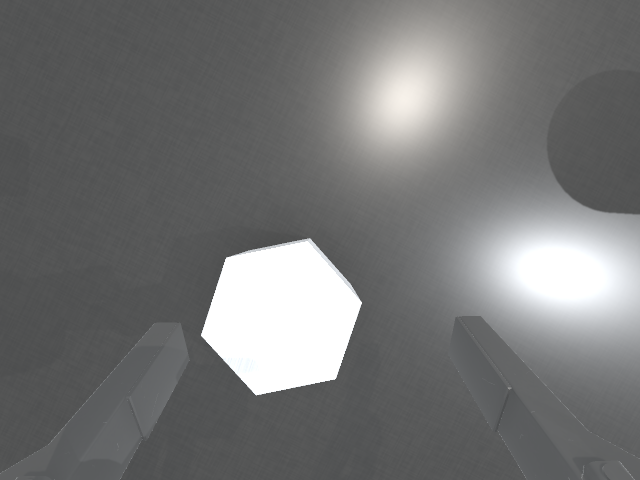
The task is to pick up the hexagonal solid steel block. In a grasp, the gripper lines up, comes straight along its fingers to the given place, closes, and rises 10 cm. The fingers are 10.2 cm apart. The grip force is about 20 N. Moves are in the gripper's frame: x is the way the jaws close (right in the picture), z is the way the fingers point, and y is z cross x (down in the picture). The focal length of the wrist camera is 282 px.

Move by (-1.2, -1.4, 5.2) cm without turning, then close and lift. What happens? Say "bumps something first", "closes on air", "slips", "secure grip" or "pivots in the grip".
slips
